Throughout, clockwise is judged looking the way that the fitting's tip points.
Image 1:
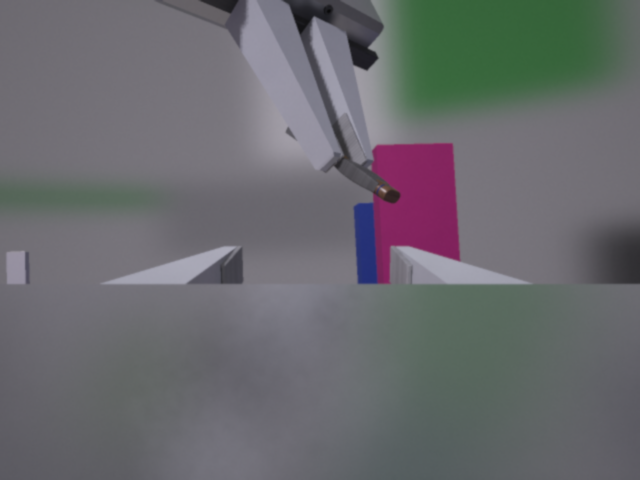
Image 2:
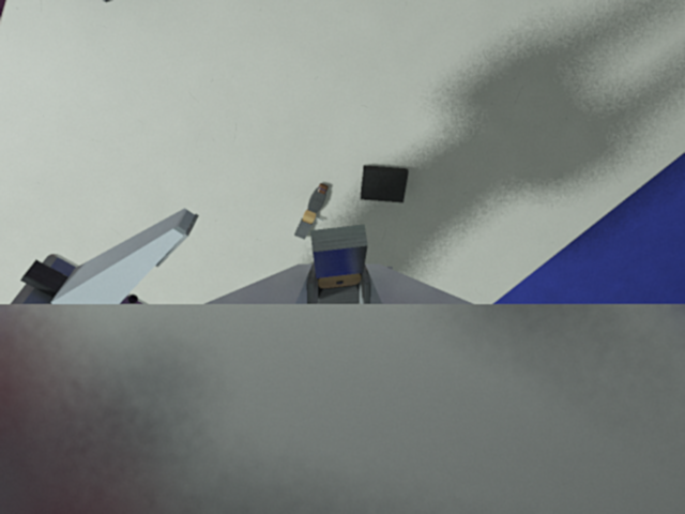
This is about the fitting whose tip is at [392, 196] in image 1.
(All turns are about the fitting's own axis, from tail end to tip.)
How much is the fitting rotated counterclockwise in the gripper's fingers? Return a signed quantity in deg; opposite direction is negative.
7.1

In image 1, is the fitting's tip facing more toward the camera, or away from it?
toward
